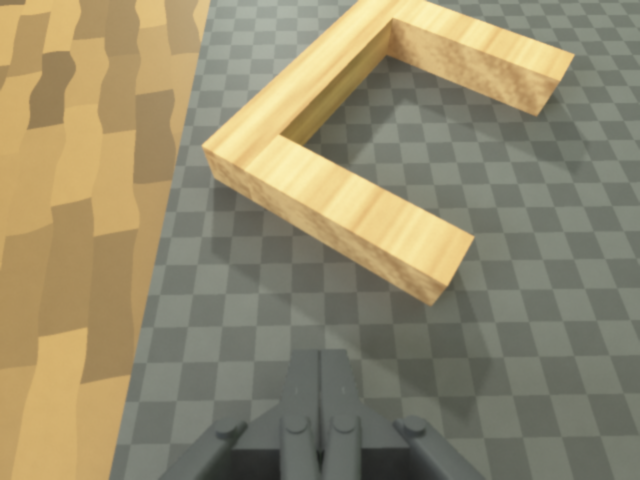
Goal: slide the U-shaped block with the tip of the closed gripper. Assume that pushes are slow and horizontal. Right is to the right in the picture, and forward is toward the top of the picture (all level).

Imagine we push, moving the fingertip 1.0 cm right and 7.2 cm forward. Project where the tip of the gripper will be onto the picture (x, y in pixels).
(345, 191)

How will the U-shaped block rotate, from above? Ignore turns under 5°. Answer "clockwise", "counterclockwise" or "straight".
straight

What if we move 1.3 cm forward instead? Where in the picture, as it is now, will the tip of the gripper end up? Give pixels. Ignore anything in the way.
(318, 339)

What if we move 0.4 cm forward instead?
(319, 366)
